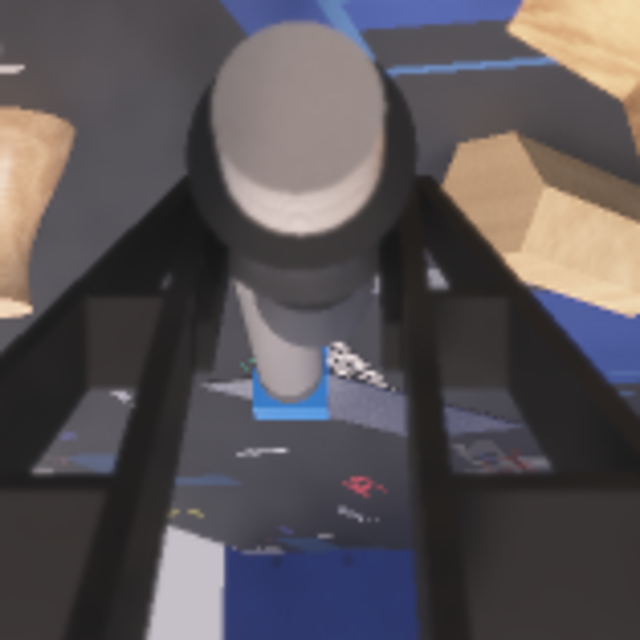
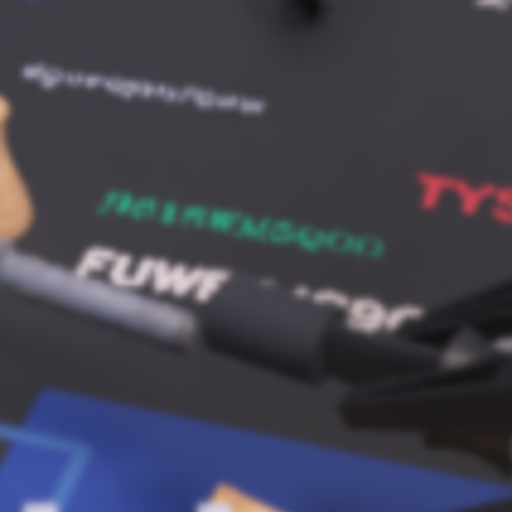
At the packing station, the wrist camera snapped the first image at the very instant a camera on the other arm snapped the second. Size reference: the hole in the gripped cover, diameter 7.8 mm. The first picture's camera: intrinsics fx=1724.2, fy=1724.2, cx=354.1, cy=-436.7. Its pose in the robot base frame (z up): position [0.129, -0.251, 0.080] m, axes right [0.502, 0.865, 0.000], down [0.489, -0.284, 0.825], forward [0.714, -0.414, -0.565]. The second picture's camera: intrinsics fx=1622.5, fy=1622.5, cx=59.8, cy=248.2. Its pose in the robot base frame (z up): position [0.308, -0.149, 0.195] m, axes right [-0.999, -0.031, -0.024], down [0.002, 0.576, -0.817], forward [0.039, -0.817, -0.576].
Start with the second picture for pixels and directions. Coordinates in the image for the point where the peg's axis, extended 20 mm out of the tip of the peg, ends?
[302, 375]

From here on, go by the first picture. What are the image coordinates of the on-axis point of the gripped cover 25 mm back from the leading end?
[308, 223]

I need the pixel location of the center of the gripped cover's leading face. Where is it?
[313, 283]

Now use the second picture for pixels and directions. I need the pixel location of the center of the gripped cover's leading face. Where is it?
[221, 310]

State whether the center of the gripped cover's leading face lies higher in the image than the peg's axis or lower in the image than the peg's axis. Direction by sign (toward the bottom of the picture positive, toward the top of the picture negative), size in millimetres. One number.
-5

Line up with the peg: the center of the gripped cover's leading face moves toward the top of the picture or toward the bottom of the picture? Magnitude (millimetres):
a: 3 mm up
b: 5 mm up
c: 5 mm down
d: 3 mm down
c

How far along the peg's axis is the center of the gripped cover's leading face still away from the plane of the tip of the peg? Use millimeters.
8 mm

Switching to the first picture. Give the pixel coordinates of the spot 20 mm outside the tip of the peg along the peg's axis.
[249, 125]

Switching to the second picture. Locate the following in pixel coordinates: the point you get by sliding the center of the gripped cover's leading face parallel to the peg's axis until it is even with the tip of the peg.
[174, 294]

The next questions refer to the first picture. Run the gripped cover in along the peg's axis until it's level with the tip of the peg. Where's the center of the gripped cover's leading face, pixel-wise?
[315, 299]

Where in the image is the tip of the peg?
[258, 178]

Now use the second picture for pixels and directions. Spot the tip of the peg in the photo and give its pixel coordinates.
[192, 336]

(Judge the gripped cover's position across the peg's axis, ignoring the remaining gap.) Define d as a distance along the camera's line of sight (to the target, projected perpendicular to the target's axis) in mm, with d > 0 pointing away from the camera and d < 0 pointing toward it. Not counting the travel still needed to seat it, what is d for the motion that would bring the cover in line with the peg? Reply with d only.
13

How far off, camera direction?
13 mm too close to the camera.
